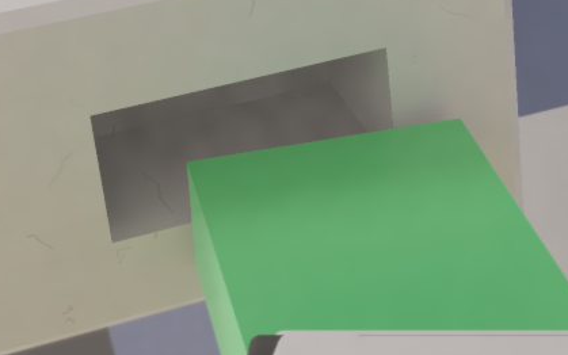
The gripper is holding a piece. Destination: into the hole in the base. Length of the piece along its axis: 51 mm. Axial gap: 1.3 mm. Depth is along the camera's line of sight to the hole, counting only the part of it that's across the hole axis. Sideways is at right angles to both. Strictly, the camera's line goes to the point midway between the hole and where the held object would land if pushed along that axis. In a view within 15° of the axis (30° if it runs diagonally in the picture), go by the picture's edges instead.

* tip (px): (328, 191)
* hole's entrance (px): (250, 144)
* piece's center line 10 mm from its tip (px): (358, 255)
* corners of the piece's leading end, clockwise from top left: (186, 161), (460, 118), (460, 219), (195, 266)
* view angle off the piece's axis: 34°
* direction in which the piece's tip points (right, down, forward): [-0.29, -0.38, 0.88]
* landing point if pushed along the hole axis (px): (324, 185)
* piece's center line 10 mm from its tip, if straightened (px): (367, 248)
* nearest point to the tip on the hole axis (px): (254, 150)

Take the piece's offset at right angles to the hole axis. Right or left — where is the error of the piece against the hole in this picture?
Right

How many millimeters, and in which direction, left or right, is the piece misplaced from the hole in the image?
3.4 mm, right

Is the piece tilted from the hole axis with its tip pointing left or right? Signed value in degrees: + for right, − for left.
5

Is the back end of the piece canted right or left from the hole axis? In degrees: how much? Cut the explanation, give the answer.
5° left

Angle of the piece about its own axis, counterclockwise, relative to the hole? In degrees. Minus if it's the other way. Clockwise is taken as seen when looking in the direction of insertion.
-3

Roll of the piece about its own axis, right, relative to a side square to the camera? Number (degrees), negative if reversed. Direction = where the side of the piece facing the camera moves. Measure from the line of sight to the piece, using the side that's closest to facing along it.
19

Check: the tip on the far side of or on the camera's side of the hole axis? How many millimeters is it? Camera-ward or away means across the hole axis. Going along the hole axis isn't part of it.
7.5 mm to the far side

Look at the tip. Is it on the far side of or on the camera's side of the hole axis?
far side
